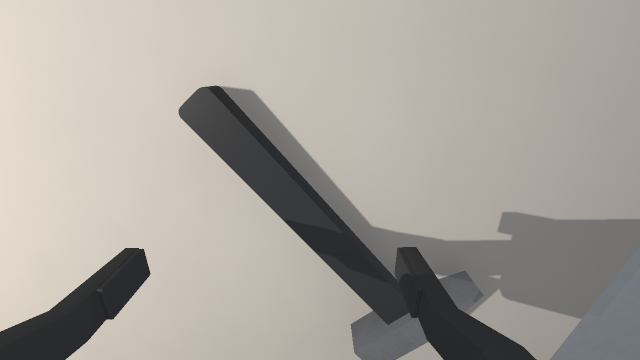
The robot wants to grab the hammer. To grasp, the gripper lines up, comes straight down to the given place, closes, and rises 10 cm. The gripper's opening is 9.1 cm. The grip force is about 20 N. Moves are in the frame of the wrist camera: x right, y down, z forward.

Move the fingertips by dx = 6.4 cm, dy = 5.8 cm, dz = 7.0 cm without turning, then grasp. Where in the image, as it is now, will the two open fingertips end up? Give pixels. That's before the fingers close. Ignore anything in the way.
(320, 323) and (467, 322)

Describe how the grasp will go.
It's held firmly, and lifts cleanly.
